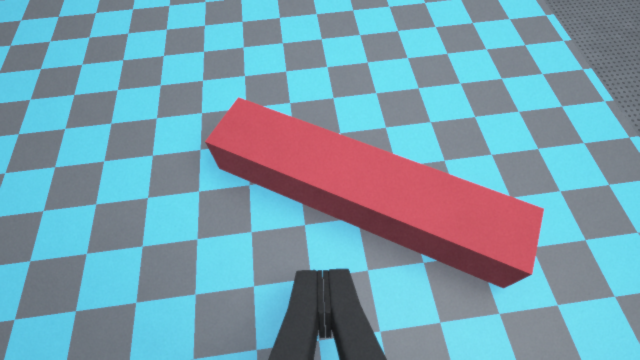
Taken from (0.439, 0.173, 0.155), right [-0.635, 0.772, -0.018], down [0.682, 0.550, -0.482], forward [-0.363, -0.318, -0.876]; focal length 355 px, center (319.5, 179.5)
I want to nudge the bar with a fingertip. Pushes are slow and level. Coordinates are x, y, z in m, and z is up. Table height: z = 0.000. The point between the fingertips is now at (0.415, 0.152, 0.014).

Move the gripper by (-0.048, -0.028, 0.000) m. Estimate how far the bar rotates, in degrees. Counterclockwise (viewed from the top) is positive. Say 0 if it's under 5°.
-12

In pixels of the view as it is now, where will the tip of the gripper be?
(340, 162)

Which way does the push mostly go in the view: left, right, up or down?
up
